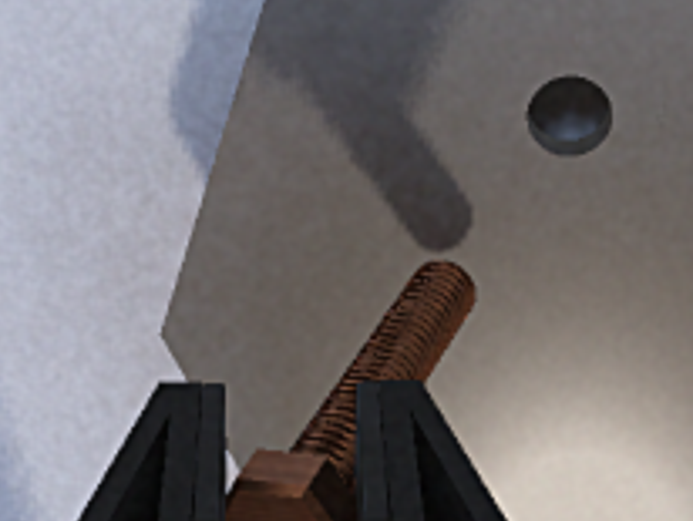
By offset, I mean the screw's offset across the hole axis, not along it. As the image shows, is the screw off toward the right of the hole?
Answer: No
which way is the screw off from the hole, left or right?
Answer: left
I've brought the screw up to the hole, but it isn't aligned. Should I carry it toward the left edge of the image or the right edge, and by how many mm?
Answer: The right edge, 9 mm
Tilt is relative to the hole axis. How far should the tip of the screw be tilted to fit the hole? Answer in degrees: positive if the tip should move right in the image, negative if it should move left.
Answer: -16°
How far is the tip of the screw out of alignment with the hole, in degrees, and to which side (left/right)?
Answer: 16 degrees, right
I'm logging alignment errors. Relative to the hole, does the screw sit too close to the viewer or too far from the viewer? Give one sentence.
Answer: It sits too far from the viewer.
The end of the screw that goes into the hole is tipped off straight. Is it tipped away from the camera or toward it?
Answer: toward
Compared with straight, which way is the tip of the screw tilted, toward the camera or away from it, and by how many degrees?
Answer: Toward the camera, 5°
